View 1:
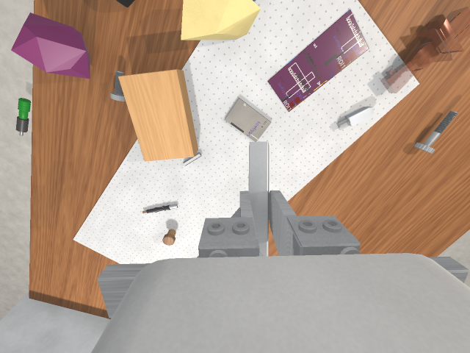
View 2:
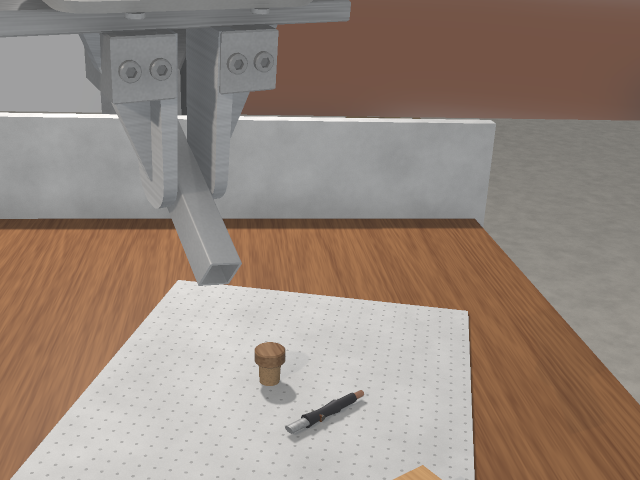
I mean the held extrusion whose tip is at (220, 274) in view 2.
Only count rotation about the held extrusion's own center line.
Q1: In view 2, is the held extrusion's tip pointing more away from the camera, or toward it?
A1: Toward
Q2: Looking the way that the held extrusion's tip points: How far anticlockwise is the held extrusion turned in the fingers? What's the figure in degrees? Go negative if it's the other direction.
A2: 12
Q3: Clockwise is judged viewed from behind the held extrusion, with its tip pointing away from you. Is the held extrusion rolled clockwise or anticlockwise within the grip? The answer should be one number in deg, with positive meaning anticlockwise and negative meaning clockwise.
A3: 12
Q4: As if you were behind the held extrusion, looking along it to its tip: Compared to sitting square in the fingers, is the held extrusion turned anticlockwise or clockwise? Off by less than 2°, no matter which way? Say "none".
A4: Anticlockwise
